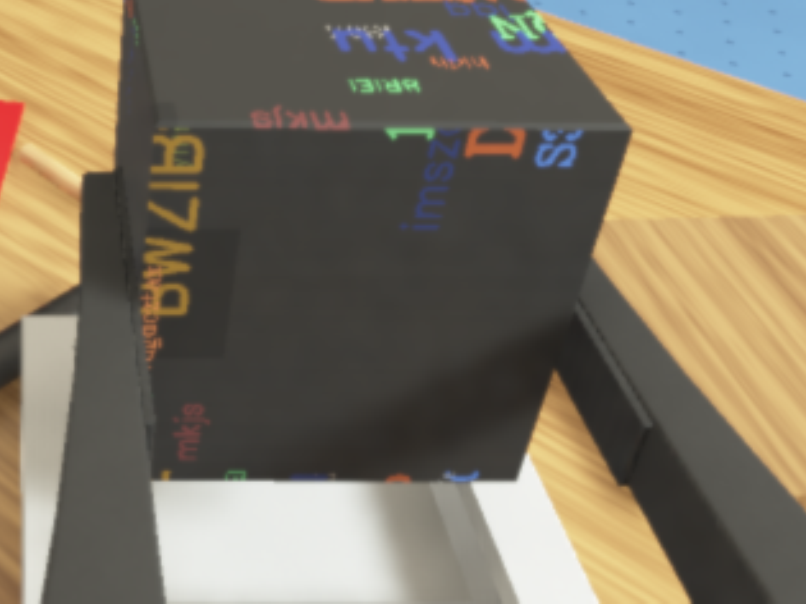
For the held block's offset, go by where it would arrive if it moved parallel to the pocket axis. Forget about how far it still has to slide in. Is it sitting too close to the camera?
No

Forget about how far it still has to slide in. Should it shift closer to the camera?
Yes
